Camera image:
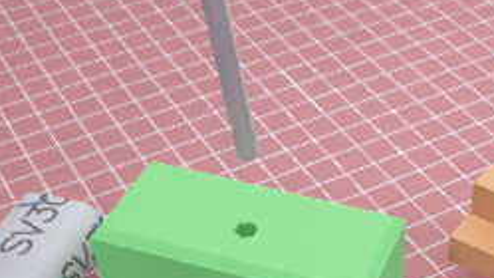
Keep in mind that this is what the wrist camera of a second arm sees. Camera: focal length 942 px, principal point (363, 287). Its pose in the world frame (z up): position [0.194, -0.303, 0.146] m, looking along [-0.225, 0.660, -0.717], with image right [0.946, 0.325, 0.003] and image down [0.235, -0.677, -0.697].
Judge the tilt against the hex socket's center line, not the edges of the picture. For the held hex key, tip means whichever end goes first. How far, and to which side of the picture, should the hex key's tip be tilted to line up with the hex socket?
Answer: 5° to the left
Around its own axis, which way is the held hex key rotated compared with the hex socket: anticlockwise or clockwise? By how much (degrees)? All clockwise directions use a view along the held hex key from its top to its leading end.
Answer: Unclear from this view: somewhere between 0 deg and 33 deg anticlockwise. A closer look or another angle would help.
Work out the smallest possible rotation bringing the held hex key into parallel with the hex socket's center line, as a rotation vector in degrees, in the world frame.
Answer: [-7, 2, 0]
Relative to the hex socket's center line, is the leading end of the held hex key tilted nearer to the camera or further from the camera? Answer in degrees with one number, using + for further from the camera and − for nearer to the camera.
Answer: +5
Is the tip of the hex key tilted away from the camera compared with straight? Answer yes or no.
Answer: yes
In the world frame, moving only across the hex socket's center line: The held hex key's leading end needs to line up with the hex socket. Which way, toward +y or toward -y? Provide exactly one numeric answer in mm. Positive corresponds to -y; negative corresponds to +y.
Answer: -1.3
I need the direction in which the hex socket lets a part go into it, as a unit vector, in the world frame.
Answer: [0.00, 0.00, -1.00]
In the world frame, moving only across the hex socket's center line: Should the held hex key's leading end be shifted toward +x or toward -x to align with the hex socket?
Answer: -x
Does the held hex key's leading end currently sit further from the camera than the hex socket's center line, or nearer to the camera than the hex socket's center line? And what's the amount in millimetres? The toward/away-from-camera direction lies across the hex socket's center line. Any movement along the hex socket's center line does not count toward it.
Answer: Nearer, 2.5 mm
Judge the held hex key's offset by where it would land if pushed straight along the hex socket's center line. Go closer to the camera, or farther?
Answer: Farther.
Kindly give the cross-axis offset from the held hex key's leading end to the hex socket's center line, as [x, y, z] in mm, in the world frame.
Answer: [-2.9, 1.3, 0.0]
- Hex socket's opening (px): (246, 229)
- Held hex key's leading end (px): (248, 154)
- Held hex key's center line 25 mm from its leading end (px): (221, 32)
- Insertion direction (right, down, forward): [0.00, 0.70, 0.72]
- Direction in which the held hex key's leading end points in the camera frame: [0.07, 0.62, 0.78]
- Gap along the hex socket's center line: 19.2 mm
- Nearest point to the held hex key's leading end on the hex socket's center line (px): (236, 146)
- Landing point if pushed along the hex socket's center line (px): (257, 237)
